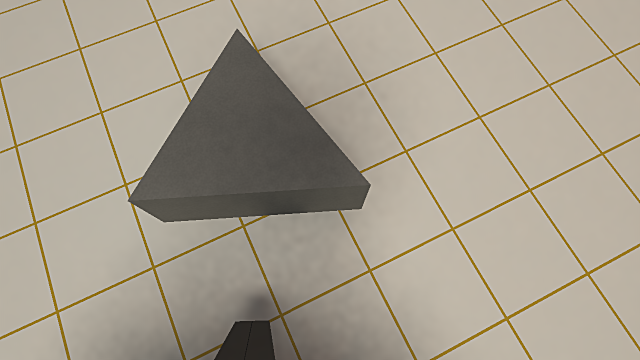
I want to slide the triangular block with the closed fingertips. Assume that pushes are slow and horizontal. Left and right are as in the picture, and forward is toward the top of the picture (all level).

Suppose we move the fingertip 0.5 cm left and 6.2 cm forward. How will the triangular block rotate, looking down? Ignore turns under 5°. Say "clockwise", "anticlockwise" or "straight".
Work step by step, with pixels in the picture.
The push goes from (254, 334) to (251, 147).
In the picture, it goes mostly up.
The center of mass is at (252, 150). Projected to the push's height, it's at (251, 146).
The push's line passes through the center of mass.
Pushing up, through the center of mass, slides it with almost no turn.
Answer: straight

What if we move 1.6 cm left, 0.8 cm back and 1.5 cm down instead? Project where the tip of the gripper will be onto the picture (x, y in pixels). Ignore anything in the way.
(213, 357)

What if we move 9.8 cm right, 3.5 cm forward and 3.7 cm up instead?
(638, 187)
